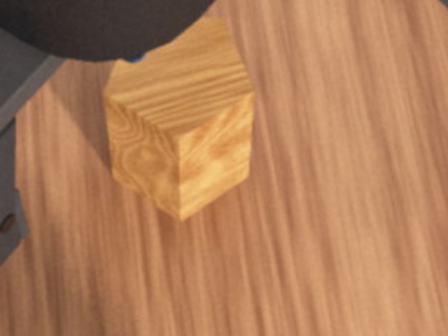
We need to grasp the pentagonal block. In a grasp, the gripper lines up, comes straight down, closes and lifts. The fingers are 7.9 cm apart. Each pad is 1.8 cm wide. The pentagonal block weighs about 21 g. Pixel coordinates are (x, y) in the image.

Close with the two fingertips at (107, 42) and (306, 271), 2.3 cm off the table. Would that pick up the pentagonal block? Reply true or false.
true
